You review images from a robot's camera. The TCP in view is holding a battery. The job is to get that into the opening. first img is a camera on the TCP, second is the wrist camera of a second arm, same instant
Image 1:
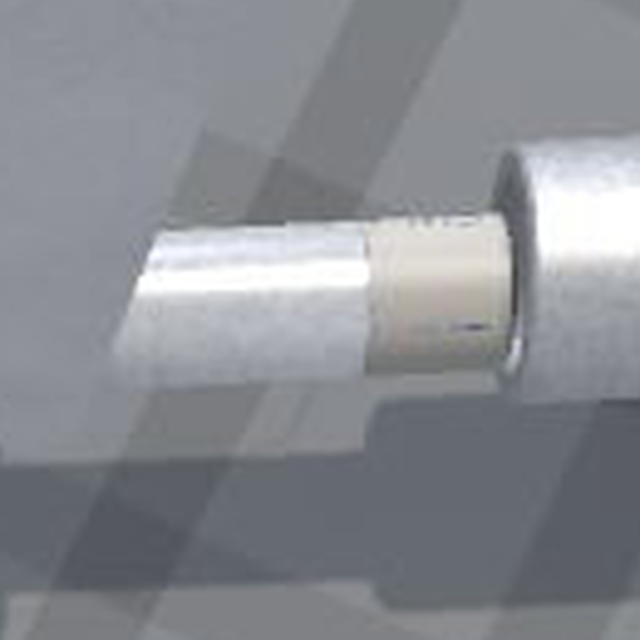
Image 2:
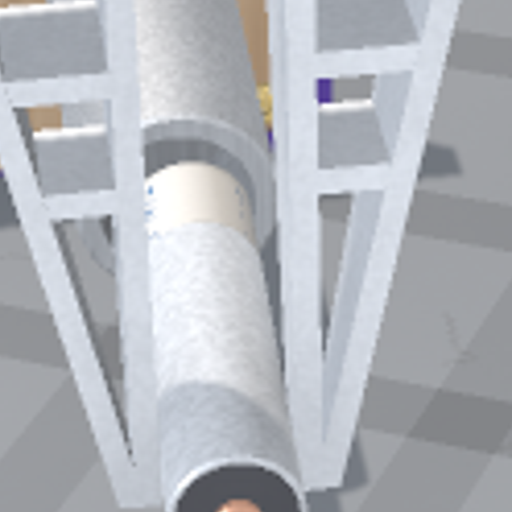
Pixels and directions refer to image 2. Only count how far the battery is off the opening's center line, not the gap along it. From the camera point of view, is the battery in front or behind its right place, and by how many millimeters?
Behind, 0.7 mm

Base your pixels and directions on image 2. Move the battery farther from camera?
No

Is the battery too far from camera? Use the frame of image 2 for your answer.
Yes

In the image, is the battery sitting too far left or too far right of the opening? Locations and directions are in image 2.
Right

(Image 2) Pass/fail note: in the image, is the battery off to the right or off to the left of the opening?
Off to the right
